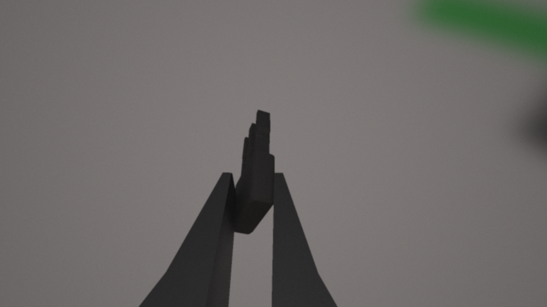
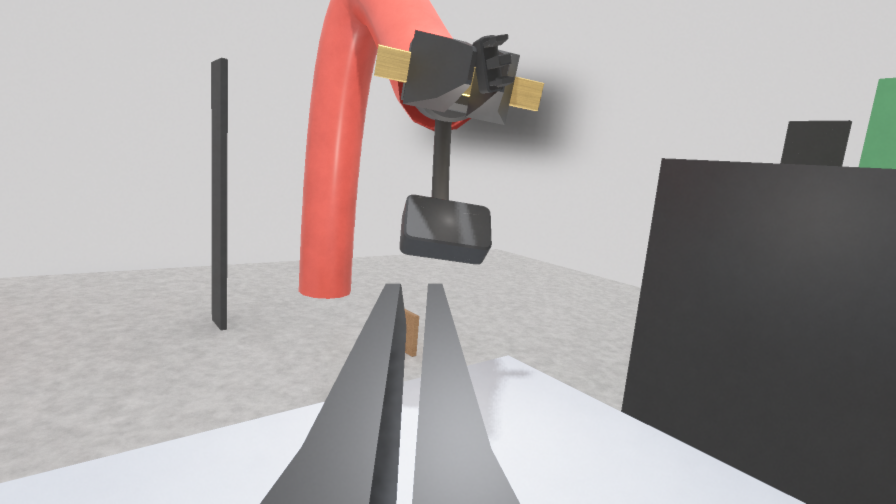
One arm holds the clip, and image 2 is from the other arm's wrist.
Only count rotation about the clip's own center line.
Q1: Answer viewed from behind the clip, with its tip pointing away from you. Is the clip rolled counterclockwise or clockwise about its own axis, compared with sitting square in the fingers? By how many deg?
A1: clockwise, 22 degrees

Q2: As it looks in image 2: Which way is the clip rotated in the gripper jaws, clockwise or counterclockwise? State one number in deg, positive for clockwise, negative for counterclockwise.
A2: -22

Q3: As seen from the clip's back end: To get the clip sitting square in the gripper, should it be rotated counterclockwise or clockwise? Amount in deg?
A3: counterclockwise, 22 degrees
